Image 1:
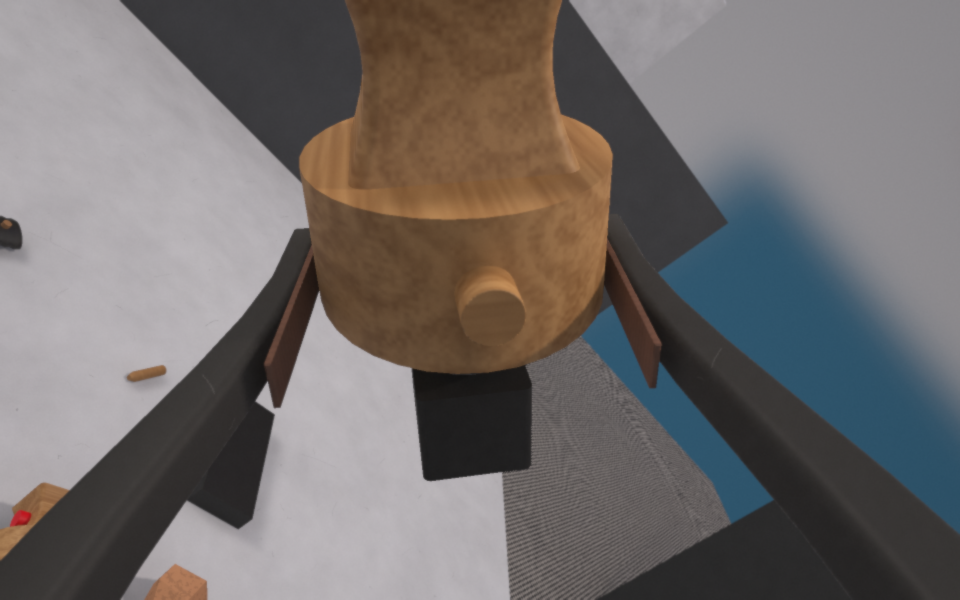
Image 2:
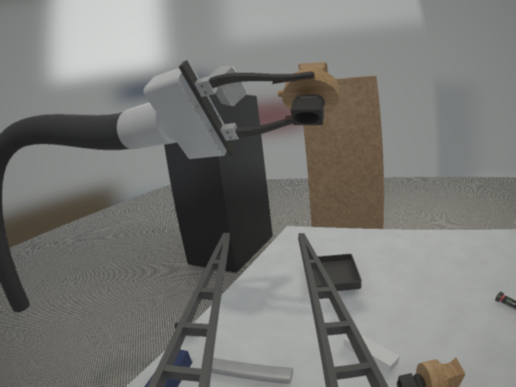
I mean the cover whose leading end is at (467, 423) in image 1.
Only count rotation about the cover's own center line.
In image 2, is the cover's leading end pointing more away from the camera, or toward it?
Toward

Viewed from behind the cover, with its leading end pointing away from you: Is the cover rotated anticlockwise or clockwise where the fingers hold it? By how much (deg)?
6 degrees anticlockwise

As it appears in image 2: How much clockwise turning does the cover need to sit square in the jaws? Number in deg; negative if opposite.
-6

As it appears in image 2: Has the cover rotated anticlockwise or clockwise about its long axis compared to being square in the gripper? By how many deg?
6 degrees clockwise
